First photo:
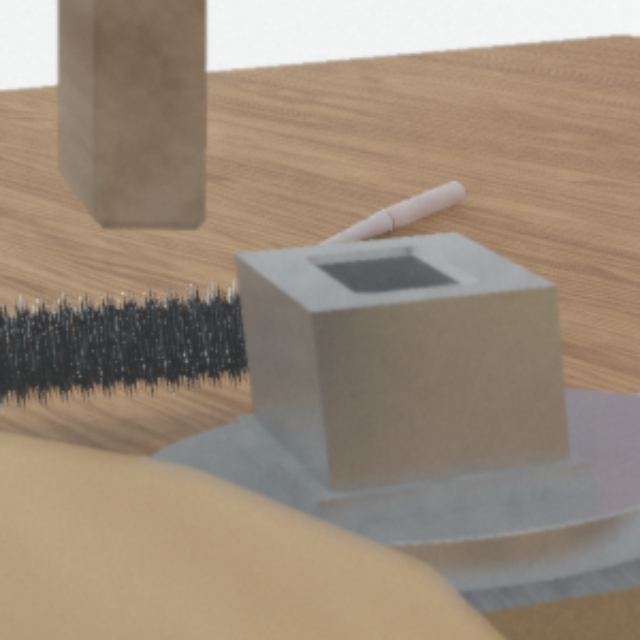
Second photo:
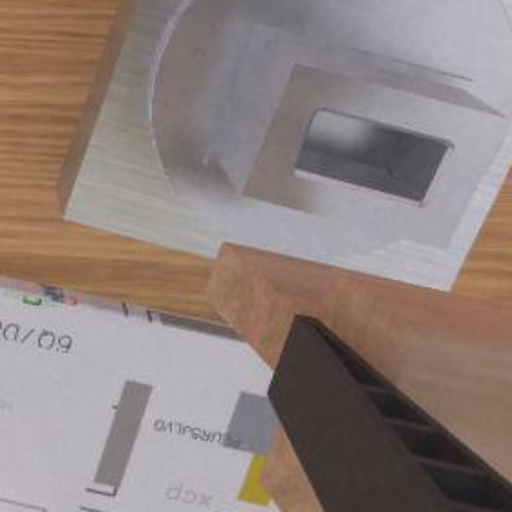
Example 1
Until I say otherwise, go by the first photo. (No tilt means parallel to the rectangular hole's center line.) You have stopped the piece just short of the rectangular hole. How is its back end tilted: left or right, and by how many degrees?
Right, 7°
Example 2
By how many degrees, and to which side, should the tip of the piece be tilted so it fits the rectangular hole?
7° to the right
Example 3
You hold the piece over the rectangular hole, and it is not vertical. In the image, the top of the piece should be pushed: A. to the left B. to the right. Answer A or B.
A
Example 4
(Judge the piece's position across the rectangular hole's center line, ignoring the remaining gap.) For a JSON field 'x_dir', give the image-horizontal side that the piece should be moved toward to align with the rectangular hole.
right
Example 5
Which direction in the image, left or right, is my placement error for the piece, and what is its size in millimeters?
Left, 28.8 mm
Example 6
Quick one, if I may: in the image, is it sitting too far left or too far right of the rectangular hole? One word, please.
left
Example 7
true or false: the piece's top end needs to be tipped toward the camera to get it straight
false
